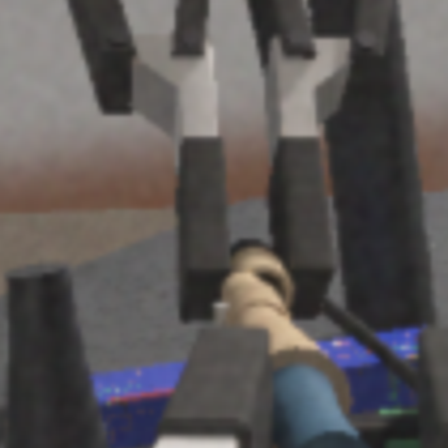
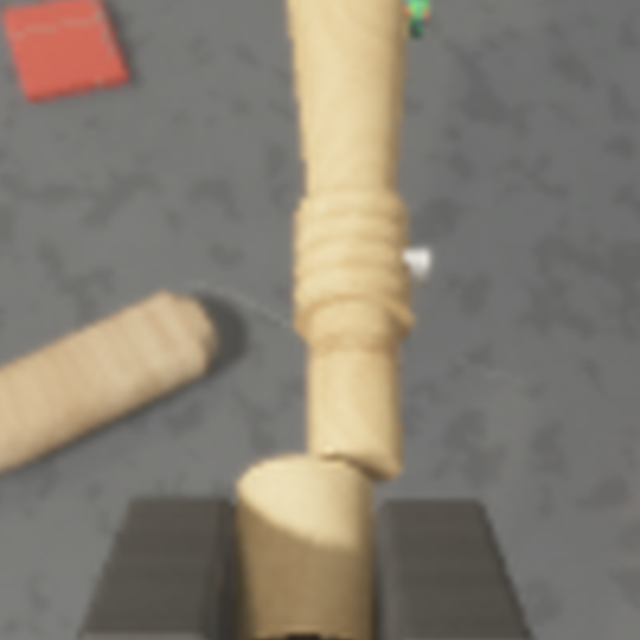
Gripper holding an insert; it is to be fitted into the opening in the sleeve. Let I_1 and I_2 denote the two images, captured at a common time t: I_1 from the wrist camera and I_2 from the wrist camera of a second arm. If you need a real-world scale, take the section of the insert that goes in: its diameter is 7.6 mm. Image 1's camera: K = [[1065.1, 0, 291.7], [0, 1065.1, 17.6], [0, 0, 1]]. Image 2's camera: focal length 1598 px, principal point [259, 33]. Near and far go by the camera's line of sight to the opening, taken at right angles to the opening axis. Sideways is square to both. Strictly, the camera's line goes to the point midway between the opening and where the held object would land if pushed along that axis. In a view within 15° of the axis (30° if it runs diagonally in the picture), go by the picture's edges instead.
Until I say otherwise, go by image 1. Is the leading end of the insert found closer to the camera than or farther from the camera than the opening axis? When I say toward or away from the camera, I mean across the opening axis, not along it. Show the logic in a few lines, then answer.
Image 1: tip at [242, 293], opening at [263, 295]
Image 2: tip at [356, 468], opening at [306, 484]
Let g be the gap along the axis, d the offset away from image 1's camera, and s the offset to the right in image 1
s ≈ -3.3 mm
In image 1 it looks -2.1 mm out along the axis: 0.3 g + 0.95 d + 0.03 s = -2.1
In image 2 it looks 1.3 mm out along the axis: 0.91 g - 0.38 d + 0.18 s = 1.3
Solving: g = 1.1 mm, d = -2.4 mm
Final answer: Closer

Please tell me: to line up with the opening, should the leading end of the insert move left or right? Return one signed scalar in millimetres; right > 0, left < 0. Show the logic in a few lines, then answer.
Tip at [242, 293], opening at [263, 295]
Gap along the axis ≈ 1.1 mm
Pushed straight in, it lands at [241, 291]
Its miss has a component of 18.7 px left
Scale that way ≈ 5.6 px/mm
Offset = 18.7 / 5.6 = 3.3 mm
Final answer: 3.3

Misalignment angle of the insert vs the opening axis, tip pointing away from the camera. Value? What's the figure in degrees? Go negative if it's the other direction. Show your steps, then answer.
Tip at [242, 293]
50 mm back along its center line: [284, 380]
If it were straight, that would be at [285, 395]
The difference has a component of 12.9 px closer to the camera
At about 7.32 px/mm, that's 12.9 / 7.32 = 1.8 mm
Its tail end leans asin(1.8 / 50) = 2° that way, so its tip points farther from the camera
Final answer: 2
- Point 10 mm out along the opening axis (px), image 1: [271, 311]
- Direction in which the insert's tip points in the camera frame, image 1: [-0.16, 0.02, 0.99]
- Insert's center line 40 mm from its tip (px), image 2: [350, 76]
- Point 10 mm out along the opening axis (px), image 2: [306, 374]
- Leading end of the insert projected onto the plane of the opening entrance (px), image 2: [356, 481]
